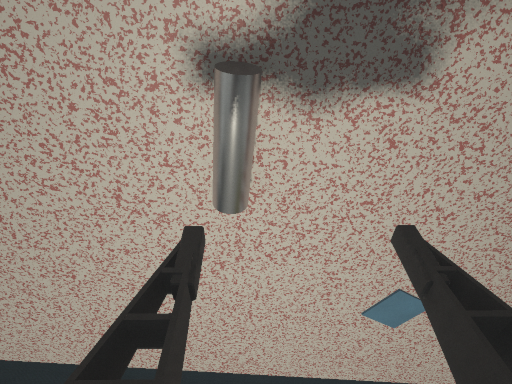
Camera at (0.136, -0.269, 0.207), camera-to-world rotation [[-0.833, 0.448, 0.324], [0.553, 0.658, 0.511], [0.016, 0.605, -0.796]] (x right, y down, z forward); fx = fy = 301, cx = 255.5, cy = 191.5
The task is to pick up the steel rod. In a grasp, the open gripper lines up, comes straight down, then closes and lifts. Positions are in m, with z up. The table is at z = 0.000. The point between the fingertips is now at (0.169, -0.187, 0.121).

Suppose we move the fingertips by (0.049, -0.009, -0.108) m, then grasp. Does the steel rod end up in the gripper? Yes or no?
Yes
